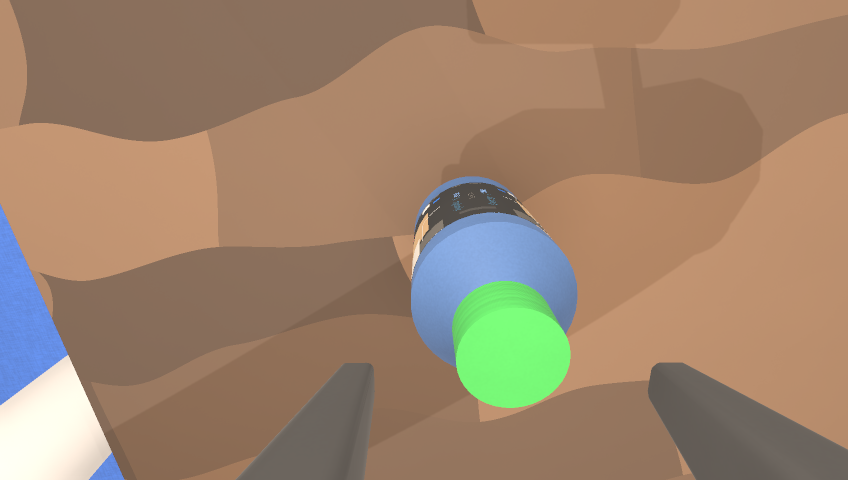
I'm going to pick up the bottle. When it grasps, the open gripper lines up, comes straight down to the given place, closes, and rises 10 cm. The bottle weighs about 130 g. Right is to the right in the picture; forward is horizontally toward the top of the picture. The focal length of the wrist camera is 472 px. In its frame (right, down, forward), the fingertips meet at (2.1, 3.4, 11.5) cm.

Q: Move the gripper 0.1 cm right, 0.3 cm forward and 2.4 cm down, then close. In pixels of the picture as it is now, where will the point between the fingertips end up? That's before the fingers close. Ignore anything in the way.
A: (501, 323)

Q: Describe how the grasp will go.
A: It's held firmly, and lifts cleanly.
